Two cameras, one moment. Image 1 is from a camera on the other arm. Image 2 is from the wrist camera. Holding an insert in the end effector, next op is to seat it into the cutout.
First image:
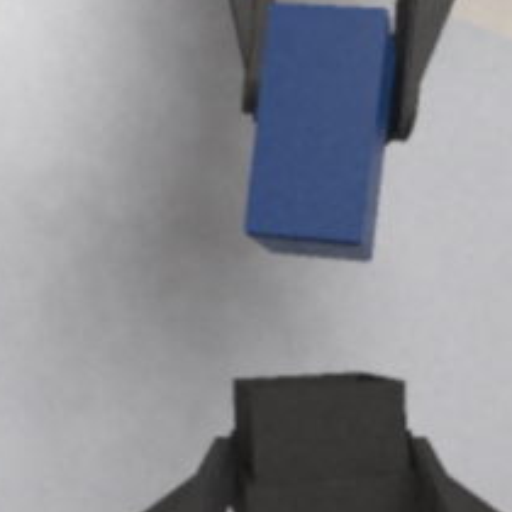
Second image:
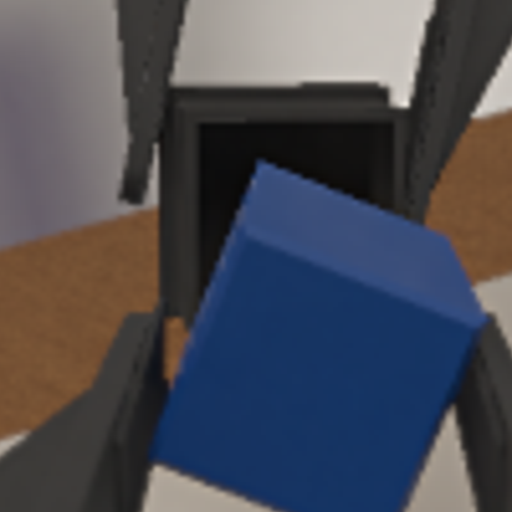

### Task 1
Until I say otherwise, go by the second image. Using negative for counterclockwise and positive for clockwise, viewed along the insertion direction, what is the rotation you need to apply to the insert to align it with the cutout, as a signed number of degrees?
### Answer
-22°
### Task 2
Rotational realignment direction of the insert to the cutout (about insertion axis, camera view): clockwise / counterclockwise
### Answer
counterclockwise
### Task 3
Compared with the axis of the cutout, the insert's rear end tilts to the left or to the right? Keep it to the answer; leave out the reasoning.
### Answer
left
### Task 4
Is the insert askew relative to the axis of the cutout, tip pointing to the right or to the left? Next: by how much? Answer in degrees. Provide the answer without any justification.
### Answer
right, 9 degrees
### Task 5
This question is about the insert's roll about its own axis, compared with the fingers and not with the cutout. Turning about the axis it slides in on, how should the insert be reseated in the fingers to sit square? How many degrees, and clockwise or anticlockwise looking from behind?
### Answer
22 degrees anticlockwise
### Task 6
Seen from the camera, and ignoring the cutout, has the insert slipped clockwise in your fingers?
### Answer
Yes
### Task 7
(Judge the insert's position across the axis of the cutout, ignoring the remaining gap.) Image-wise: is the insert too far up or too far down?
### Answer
Too far down
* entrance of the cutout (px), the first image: (312, 379)
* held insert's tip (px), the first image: (311, 250)
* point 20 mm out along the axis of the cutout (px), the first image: (308, 262)
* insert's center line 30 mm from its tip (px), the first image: (330, 81)
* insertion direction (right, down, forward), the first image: [0.04, 1.00, 0.04]
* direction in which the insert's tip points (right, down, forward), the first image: [-0.11, 0.99, -0.01]
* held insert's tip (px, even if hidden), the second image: (315, 289)
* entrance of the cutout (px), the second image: (296, 220)
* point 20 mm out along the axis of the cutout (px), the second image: (325, 248)
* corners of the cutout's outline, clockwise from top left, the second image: (196, 122), (394, 120), (393, 314), (197, 320)
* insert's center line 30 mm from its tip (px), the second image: (315, 363)
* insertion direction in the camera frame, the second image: [-0.16, -0.11, 0.98]
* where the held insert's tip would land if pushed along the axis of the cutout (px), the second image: (283, 252)
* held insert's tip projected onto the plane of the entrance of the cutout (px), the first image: (316, 377)
